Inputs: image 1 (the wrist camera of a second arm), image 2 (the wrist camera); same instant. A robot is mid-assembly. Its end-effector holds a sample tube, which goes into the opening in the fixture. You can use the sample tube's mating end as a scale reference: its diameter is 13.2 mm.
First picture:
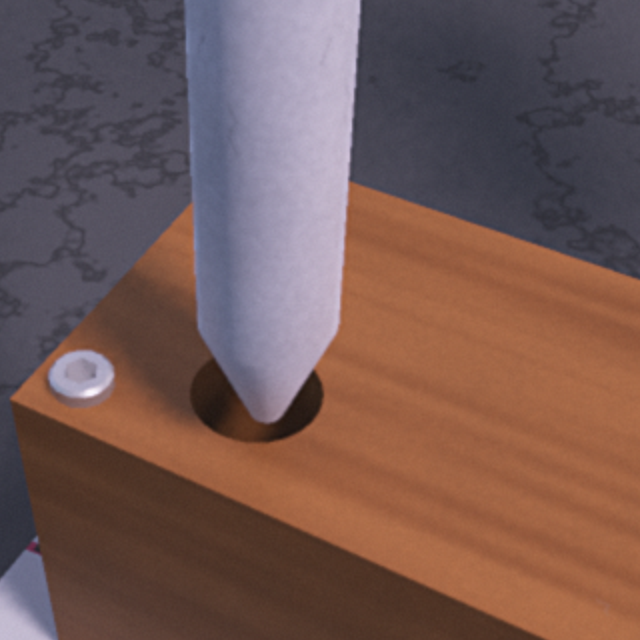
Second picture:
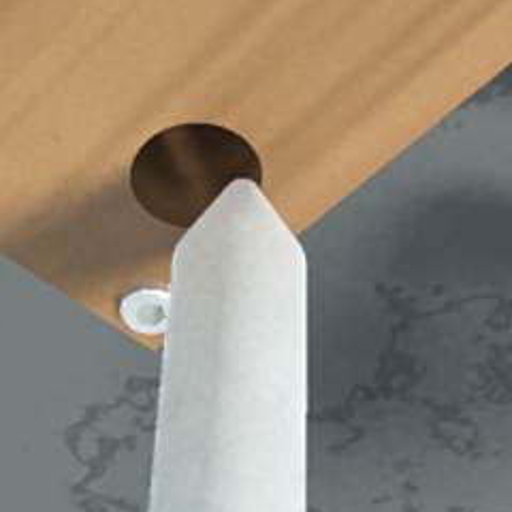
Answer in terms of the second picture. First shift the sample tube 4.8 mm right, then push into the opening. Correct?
Not yet. That move goes the wrong way. Tilt the sample tube's rear end 4 degrees right, pivoting on its tip. Shift the sample tube 4.8 mm left. Then guide it straight in.

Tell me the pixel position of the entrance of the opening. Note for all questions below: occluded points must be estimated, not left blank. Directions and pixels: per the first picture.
[256, 392]

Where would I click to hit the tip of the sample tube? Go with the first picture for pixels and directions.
[266, 411]

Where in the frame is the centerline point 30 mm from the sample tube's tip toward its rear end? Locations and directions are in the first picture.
[270, 147]

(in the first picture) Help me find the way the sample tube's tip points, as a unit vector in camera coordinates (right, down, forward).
[0.04, 0.65, 0.76]

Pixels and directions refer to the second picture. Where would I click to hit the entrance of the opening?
[196, 177]

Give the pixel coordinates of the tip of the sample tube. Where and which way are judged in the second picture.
[242, 191]

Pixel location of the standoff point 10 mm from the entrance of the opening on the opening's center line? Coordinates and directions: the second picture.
[197, 239]

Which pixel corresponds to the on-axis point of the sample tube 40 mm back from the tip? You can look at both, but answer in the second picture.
[228, 482]

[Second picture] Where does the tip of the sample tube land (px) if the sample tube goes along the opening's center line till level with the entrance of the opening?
[241, 177]

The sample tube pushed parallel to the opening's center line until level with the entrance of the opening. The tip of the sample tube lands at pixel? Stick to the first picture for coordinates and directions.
[266, 426]
